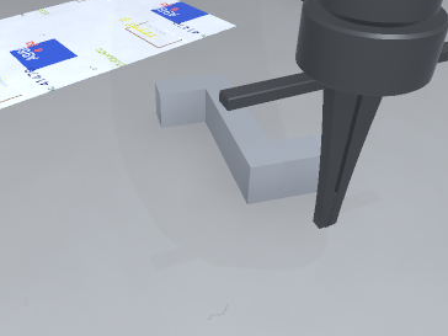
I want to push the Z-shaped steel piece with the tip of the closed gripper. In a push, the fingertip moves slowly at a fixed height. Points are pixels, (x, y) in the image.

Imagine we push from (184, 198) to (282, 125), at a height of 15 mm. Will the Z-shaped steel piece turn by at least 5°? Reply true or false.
true

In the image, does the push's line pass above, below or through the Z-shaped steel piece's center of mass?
Below it

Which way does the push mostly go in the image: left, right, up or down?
right
